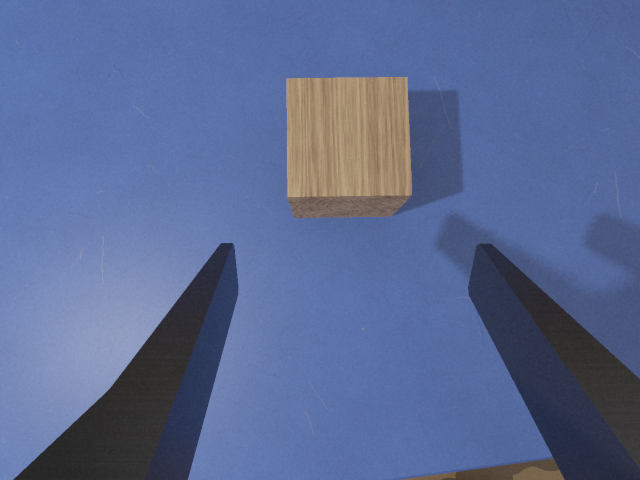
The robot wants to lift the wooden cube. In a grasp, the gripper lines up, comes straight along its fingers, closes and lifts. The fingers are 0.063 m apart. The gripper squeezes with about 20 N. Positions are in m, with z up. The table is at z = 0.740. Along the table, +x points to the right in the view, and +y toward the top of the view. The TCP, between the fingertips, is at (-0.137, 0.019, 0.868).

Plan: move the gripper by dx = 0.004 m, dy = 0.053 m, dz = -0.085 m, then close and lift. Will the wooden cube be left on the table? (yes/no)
no

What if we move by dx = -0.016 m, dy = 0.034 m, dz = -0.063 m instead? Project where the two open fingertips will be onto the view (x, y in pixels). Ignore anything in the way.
(228, 194) and (377, 195)

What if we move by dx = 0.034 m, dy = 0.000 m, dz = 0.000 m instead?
(362, 266) and (596, 267)

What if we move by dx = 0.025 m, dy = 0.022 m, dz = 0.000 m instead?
(329, 184) and (559, 185)

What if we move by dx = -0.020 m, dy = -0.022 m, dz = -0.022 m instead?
(185, 340) and (387, 340)

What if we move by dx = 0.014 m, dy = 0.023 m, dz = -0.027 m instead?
(295, 203) and (482, 204)

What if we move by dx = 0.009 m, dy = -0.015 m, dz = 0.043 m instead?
(237, 344) and (620, 344)

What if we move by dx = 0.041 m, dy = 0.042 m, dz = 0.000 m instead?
(388, 114) and (612, 115)
